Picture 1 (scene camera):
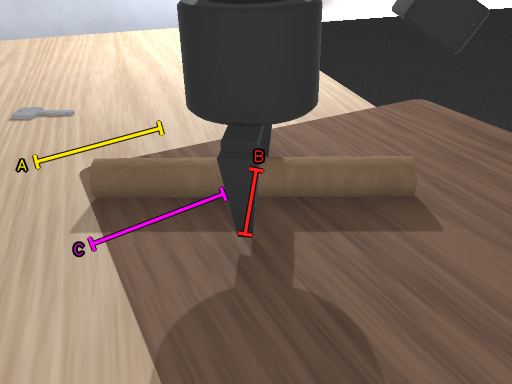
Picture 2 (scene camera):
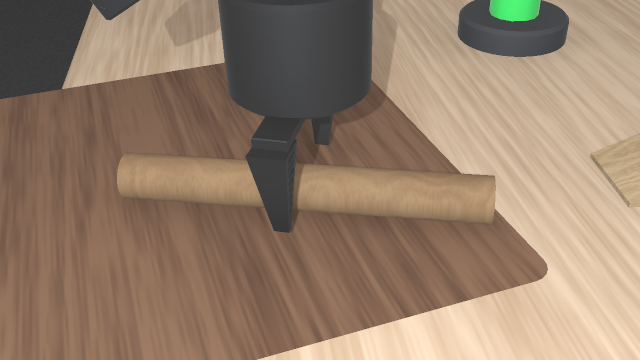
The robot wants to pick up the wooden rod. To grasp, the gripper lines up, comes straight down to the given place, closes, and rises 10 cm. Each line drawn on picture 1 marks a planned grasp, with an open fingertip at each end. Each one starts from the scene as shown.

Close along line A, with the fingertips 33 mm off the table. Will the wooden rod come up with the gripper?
No

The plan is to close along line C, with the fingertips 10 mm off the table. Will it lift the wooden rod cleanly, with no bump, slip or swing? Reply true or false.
false
